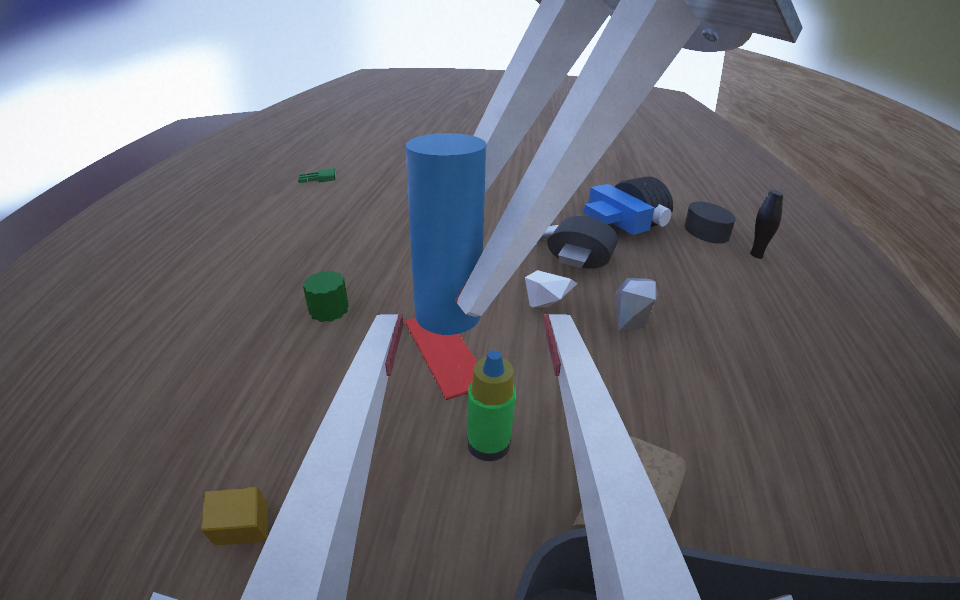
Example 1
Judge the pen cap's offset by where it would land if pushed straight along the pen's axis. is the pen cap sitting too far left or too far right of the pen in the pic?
too far left
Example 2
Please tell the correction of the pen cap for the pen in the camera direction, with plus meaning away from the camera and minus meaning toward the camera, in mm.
+8 mm
